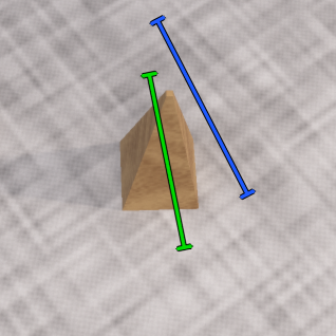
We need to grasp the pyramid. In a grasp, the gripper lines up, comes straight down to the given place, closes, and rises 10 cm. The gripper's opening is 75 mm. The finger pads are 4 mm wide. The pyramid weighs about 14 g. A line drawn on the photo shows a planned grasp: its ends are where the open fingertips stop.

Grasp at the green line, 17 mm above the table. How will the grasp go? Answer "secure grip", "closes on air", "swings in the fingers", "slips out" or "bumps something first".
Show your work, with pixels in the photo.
Open fingertips: [149, 74] and [184, 247]
Way in: clear.
The fingers overlap it by 51 mm from their tips.
Width at the pads: 23 mm
Once gripped, the pads press on it about 15° from head-on.
Weight: about 14 g
Center of mass: [161, 156], 2 mm horizontally from the middle of where it's gripped
The pads can hold that.
Answer: secure grip
